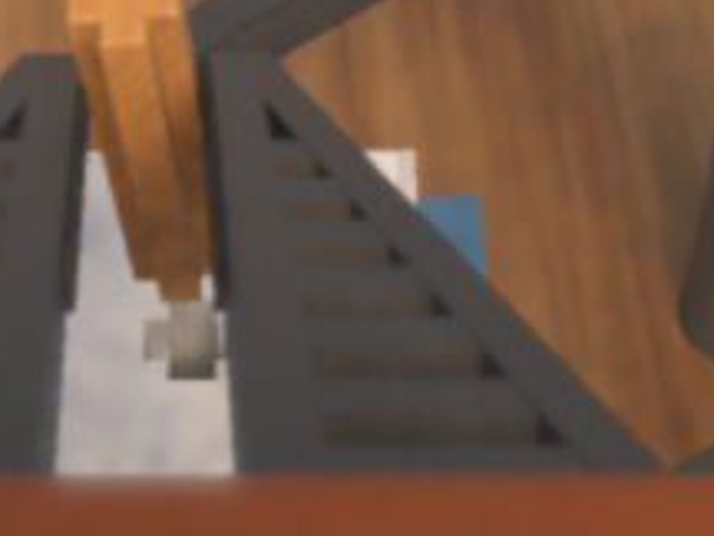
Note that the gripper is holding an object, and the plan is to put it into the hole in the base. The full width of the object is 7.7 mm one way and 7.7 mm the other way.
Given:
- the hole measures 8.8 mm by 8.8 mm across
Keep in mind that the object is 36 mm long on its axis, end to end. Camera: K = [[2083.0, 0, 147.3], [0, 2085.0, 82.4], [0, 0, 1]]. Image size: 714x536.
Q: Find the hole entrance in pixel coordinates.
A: (192, 339)
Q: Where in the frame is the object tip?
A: (181, 261)
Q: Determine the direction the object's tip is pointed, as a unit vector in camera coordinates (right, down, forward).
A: [0.12, 0.57, 0.81]
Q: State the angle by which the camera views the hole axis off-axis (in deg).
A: 34
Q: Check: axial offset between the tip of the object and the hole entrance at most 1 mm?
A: No
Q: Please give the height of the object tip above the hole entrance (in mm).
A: 19
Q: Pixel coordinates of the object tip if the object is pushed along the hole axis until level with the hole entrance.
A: (191, 389)
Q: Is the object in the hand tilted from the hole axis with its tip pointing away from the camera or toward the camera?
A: Away
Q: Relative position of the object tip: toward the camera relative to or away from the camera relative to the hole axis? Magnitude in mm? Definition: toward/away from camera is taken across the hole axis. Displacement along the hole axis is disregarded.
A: 5 mm toward
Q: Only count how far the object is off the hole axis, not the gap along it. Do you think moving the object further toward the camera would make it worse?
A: Yes
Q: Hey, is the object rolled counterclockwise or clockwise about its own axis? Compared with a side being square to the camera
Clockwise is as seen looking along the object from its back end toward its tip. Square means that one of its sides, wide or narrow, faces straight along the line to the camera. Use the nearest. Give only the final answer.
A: Clockwise
